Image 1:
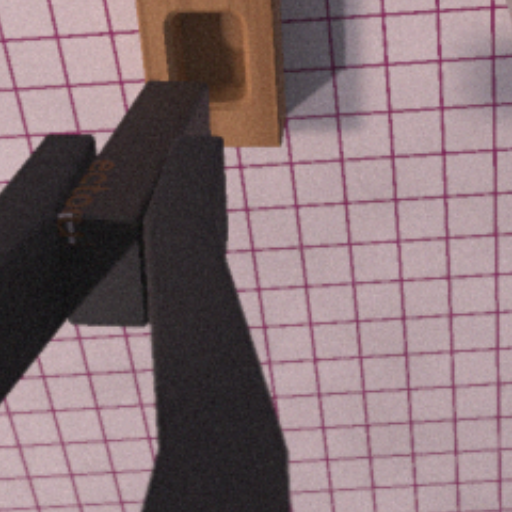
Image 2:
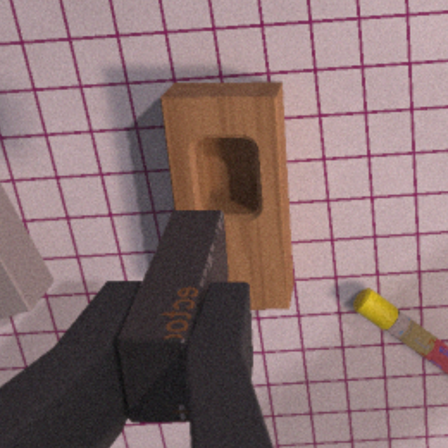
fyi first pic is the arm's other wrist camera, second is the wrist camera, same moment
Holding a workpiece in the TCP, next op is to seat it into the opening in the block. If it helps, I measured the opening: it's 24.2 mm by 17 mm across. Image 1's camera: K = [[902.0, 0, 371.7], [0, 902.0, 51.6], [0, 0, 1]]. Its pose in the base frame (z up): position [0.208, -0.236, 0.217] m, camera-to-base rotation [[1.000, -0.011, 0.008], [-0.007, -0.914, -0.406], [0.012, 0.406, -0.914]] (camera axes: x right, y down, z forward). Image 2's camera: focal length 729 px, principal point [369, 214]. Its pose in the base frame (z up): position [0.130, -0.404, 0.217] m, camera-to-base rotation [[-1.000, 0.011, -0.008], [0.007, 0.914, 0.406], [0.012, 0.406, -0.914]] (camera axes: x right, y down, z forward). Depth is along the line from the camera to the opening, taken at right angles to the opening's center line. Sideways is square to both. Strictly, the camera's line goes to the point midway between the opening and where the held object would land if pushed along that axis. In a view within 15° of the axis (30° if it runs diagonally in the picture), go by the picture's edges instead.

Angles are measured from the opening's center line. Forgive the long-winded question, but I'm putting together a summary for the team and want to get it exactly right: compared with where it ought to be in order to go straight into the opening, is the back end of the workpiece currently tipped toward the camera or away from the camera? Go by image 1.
Toward

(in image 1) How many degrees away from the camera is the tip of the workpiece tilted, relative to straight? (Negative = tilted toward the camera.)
2.1°

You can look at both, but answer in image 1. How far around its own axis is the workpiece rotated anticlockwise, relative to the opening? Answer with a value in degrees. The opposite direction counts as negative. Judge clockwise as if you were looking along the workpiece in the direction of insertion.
-1.5

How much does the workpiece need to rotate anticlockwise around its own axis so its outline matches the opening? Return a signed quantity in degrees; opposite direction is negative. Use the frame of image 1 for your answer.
1.5

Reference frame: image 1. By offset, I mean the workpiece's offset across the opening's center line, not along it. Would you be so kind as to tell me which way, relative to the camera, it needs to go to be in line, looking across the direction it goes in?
Away from the camera

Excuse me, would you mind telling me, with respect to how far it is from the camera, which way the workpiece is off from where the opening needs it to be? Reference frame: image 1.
Too near the camera
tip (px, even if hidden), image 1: [179, 125]
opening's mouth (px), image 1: [208, 60]
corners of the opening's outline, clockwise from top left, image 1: [168, 14], [240, 14], [246, 104], [177, 105]
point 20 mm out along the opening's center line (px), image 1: [194, 97]
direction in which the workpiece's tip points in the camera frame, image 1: [0.03, -0.35, 0.93]
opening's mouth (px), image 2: [226, 179]
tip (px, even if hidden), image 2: [200, 245]
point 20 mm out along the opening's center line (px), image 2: [213, 206]
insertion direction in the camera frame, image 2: [-0.01, -0.41, 0.91]
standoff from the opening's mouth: 37.7 mm
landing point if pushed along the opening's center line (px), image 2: [226, 188]
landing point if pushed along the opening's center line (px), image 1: [208, 50]

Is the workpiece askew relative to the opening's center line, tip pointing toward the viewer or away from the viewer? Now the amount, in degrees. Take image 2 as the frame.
toward, 1.9°

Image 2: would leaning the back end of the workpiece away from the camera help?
no
